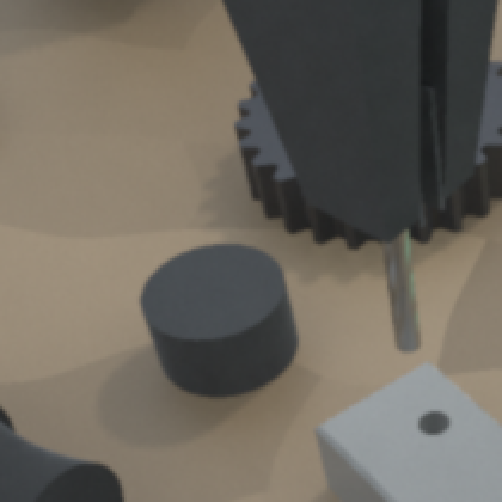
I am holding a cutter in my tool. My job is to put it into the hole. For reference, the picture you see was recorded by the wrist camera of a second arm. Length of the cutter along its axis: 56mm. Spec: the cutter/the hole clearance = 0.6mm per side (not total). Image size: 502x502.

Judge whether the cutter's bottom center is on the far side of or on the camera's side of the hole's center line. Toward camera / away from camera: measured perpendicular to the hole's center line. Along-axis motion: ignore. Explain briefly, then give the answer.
Bottom at (408, 345), hole at (434, 423)
Gap along the axis ≈ 15.0 mm
Pushed straight in, it lands at (419, 413)
Its miss has a component of 11.2 px away from the camera
Scale that way ≈ 4.6 px/mm
Offset = 11.2 / 4.6 = 2.4 mm
Final answer: Far side
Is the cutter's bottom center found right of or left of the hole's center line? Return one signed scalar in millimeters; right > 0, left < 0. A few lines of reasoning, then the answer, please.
Bottom at (408, 345), hole at (434, 423)
Gap along the axis ≈ 15.0 mm
Pushed straight in, it lands at (419, 413)
Its miss has a component of 13.6 px left
Scale that way ≈ 6.33 px/mm
Offset = 13.6 / 6.33 = 2.1 mm
Final answer: -2.1
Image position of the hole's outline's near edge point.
(435, 434)
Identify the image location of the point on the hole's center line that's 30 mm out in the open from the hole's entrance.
(413, 279)
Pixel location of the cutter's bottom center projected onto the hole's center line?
(424, 355)
